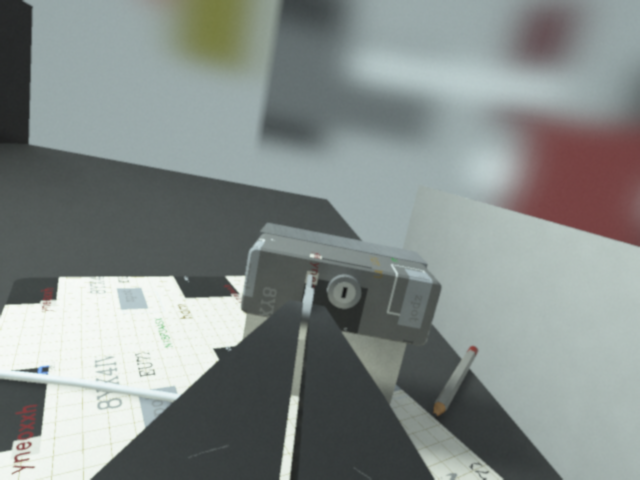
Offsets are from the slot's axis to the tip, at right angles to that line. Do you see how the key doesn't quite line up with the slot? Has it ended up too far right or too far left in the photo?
It's ended up too far left.

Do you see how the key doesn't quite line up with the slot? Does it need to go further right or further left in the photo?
It needs to go further right.

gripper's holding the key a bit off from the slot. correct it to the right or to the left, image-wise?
to the right

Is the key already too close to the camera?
Yes

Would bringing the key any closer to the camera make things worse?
Yes
